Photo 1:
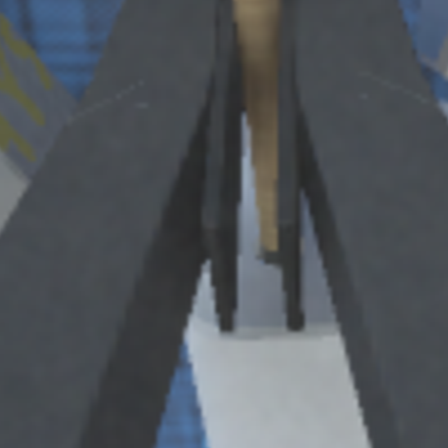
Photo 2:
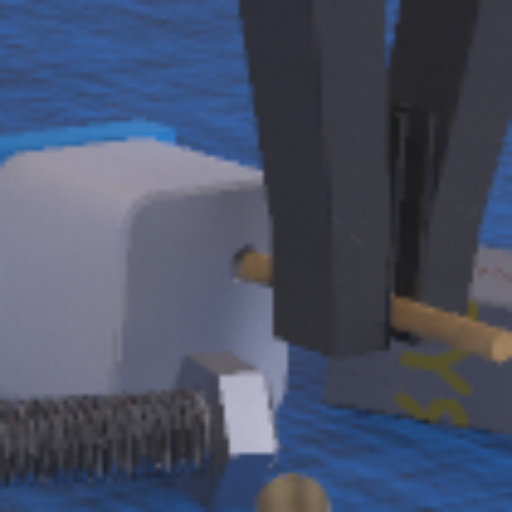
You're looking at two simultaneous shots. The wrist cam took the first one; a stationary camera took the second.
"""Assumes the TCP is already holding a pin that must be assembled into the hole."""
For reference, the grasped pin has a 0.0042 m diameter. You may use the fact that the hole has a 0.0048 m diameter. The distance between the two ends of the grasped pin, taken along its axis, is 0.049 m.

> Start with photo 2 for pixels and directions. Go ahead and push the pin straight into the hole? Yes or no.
Yes. It's lined up and straight, so slide it straight in.
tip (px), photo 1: [279, 237]
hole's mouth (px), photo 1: [279, 246]
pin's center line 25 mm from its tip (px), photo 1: [261, 49]
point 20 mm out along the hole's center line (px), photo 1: [264, 102]
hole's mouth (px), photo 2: [245, 264]
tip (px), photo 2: [251, 266]
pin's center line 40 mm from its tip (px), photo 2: [454, 331]
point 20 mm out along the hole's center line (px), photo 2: [343, 295]
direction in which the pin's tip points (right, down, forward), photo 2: [-0.68, -0.17, 0.71]
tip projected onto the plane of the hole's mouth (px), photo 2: [244, 264]
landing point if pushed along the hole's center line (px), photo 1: [280, 246]
